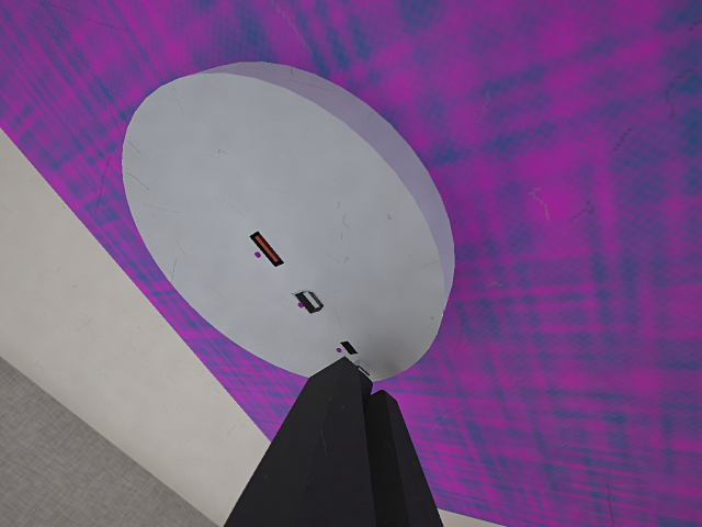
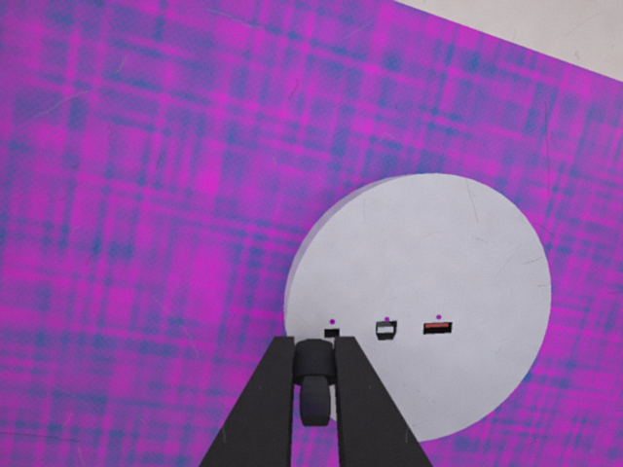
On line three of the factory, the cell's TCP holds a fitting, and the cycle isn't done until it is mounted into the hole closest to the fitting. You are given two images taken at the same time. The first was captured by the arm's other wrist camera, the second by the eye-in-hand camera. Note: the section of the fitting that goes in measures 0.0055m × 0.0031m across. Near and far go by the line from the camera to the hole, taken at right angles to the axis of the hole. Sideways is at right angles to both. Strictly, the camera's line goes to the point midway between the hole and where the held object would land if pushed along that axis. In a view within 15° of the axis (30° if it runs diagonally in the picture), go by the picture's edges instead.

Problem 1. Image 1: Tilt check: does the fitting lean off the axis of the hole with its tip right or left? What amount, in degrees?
8° left
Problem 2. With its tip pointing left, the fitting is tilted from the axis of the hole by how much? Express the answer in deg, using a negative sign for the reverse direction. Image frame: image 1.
8
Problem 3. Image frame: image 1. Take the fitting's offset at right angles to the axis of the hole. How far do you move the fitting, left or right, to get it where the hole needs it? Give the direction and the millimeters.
6.4 mm left
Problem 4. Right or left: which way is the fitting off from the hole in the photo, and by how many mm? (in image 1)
Right, 6.4 mm
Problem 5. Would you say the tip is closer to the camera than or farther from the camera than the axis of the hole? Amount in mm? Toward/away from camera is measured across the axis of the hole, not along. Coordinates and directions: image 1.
2.8 mm farther
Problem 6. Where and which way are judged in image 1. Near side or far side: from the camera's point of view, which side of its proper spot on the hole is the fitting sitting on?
Far side
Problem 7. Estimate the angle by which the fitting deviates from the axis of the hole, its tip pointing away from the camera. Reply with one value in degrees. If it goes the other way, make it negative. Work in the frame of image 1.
-4
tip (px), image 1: [363, 362]
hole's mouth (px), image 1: [348, 347]
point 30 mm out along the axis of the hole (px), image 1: [306, 429]
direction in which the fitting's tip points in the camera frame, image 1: [0.28, -0.68, 0.67]
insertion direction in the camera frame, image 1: [0.39, -0.58, 0.71]
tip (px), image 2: [314, 338]
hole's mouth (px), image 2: [331, 333]
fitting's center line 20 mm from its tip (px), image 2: [314, 368]
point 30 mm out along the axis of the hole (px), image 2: [353, 378]
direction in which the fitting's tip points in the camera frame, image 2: [0.00, -0.16, 0.99]
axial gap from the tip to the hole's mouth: 0.4 mm
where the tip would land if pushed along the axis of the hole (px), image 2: [313, 338]
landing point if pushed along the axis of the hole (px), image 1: [363, 361]
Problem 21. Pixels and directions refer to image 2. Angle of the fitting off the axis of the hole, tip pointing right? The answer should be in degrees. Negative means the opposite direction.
8
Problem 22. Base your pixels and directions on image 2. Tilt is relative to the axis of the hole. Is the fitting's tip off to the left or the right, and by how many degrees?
The right, 8°
